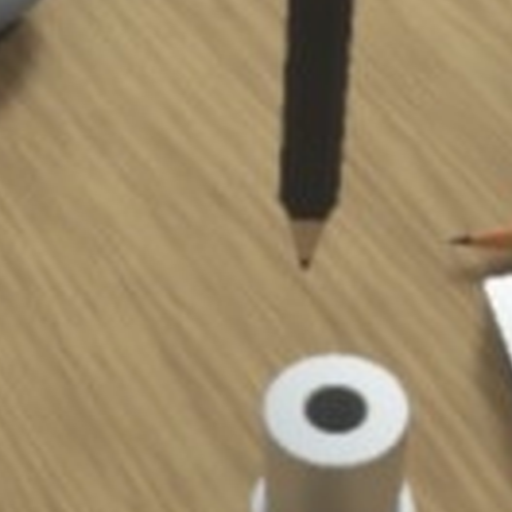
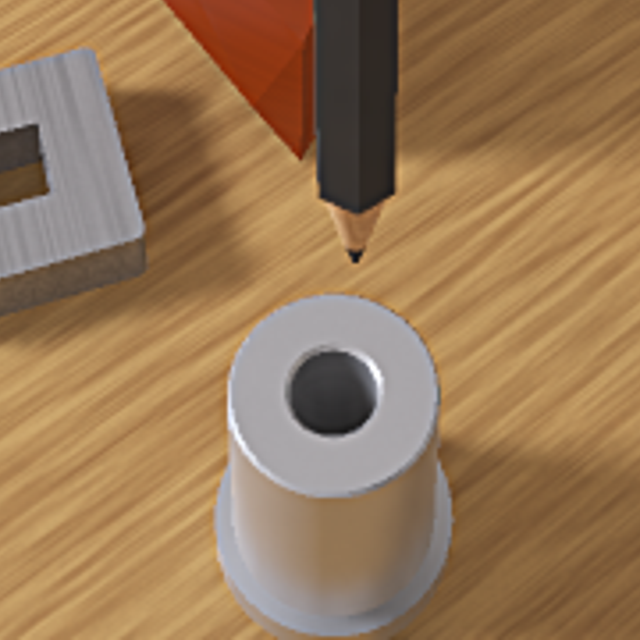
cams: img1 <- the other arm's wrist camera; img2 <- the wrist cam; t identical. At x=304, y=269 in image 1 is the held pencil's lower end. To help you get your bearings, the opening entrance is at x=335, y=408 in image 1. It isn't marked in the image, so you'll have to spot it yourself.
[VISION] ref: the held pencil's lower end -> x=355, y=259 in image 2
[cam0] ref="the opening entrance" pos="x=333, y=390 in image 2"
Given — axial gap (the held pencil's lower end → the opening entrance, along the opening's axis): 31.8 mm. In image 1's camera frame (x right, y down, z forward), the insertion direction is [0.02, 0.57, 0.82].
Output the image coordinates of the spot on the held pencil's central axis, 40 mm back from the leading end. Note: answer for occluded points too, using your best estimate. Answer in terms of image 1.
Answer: x=318, y=41

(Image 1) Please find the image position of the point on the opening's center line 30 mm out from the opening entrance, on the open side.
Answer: x=340, y=270

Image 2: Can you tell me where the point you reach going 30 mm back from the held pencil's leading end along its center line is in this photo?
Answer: x=355, y=52

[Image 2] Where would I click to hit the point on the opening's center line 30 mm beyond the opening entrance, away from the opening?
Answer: x=333, y=224

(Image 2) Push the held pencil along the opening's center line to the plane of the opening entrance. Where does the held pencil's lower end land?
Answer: x=354, y=435

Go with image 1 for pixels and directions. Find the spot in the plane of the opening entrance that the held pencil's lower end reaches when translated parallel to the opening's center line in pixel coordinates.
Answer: x=302, y=416

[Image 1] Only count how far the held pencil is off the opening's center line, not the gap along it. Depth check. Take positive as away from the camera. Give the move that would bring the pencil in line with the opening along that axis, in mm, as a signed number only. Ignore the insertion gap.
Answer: +1.7

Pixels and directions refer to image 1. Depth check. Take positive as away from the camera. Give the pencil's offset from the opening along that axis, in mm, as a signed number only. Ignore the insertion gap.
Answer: -1.7

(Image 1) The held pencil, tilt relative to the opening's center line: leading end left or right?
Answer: left

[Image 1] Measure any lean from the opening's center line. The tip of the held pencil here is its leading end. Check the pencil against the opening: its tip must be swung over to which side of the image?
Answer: Right

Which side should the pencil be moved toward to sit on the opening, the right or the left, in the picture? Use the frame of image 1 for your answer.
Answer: right

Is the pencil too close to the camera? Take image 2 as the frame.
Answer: Yes.
